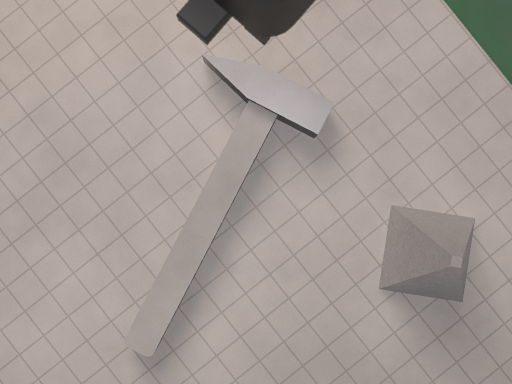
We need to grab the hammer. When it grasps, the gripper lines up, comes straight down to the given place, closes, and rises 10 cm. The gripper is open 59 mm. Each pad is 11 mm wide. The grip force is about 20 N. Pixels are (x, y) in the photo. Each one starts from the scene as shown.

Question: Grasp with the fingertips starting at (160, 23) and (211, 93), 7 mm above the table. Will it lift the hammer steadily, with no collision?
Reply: No.

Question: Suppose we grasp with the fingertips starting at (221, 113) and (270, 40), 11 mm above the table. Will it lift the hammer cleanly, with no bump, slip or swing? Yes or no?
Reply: Yes

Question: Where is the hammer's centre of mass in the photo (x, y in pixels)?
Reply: (266, 111)

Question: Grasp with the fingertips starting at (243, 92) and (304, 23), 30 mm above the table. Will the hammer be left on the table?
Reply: Yes

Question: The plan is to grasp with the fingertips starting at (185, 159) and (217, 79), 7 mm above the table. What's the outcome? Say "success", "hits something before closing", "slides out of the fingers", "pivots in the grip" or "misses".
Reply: hits something before closing

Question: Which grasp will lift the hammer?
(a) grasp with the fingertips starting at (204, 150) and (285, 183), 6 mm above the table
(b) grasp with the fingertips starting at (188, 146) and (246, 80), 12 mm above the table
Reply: (a)
